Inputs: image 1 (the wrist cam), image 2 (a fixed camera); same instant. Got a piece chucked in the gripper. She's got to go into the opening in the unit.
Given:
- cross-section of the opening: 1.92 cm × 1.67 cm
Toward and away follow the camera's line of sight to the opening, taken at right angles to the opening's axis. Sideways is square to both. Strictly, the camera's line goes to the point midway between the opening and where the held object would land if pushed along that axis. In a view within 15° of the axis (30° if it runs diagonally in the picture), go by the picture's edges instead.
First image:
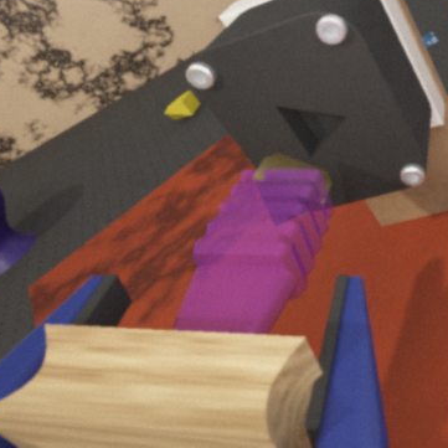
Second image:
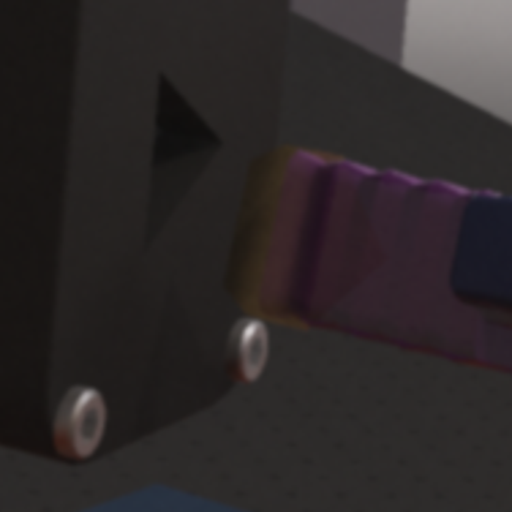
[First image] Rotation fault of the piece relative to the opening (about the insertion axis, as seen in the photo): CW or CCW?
CW

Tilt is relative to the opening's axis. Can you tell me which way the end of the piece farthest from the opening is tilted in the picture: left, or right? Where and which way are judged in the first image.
Left

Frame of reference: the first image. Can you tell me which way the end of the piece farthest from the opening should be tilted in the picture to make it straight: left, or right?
Right
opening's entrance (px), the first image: (311, 127)
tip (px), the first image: (299, 171)
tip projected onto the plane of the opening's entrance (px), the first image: (311, 144)
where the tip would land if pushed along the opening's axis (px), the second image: (159, 207)
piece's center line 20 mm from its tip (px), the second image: (429, 267)

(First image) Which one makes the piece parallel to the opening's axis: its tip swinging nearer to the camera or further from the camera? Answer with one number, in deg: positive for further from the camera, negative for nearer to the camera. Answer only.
3

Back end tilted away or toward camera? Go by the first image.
away
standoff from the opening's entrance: 10.9 mm
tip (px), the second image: (252, 227)

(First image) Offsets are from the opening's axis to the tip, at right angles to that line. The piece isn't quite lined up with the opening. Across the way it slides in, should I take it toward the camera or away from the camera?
toward

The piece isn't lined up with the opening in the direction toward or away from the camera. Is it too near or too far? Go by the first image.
Too far
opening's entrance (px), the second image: (176, 155)
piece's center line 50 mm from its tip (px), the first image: (192, 385)
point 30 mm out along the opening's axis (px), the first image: (272, 213)
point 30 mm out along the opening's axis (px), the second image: (441, 208)

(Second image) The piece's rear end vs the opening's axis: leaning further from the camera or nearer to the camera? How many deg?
nearer, 4 degrees
